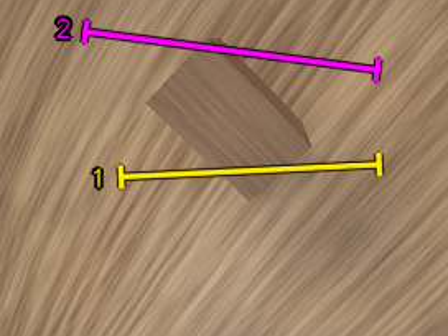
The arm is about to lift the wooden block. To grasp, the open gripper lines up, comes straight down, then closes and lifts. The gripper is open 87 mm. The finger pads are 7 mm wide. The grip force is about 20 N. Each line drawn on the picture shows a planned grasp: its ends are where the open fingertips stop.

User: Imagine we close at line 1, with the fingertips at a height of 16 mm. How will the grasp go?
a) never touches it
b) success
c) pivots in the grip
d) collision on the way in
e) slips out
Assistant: e
